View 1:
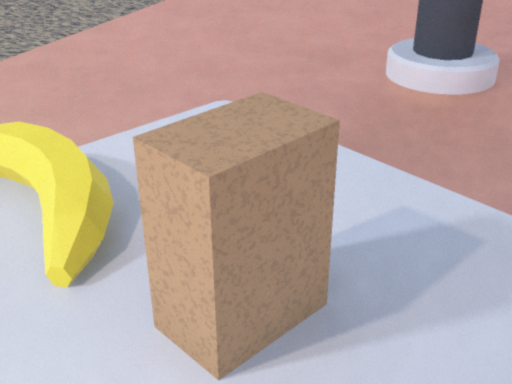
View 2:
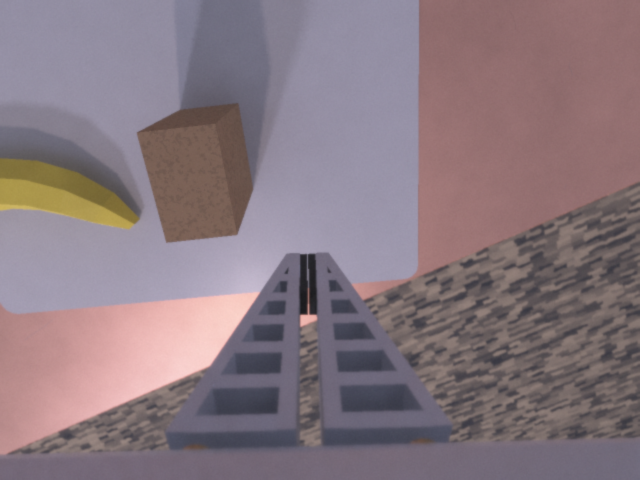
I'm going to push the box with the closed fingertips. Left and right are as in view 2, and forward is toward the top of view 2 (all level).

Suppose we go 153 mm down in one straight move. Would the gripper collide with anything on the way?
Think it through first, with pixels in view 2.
Path of the gripper's tip: [307, 264] to [306, 152]
Height above the table: 193 mm to 40 mm
Nothing is in the way.
Answer: No.
